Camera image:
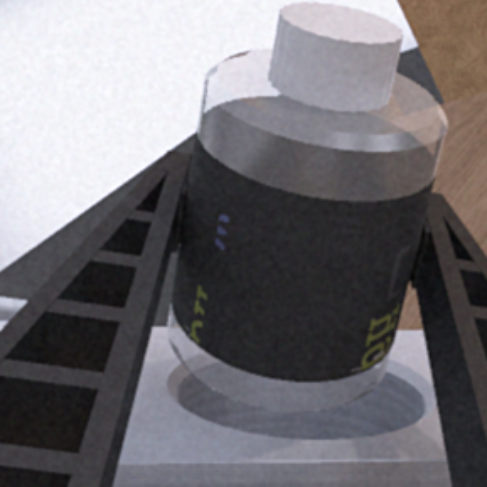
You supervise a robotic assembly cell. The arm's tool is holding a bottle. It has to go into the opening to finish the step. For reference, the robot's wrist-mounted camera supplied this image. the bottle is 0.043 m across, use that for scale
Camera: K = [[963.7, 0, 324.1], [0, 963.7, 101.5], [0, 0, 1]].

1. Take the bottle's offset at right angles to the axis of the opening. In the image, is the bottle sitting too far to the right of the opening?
No
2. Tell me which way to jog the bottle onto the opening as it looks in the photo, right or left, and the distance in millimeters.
Right, 5.3 millimeters
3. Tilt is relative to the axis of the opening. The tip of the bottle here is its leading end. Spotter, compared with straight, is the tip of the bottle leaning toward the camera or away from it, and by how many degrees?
Away from the camera, 17.5°
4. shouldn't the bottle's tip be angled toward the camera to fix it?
yes
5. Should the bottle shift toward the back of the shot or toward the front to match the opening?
Toward the back
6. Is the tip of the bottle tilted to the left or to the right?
The tip is tilted to the left.
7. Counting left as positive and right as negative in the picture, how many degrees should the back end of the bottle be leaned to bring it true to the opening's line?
6.8°
